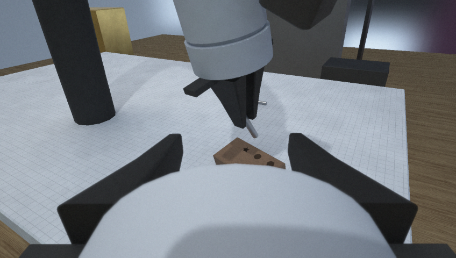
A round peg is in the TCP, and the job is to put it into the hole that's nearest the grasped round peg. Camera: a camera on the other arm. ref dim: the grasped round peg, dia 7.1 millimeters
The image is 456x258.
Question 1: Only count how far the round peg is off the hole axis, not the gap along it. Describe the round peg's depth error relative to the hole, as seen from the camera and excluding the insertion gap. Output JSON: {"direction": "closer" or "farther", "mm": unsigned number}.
{"direction": "closer", "mm": 2.8}
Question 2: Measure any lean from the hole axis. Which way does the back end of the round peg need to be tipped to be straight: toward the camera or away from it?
The back end needs to be tipped away from the camera.
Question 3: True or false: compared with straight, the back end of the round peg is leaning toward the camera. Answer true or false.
true
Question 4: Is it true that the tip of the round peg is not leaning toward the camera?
Yes
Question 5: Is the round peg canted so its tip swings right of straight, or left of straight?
Right
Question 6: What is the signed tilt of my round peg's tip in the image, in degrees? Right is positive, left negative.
13°
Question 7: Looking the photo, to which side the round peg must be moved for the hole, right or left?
Left
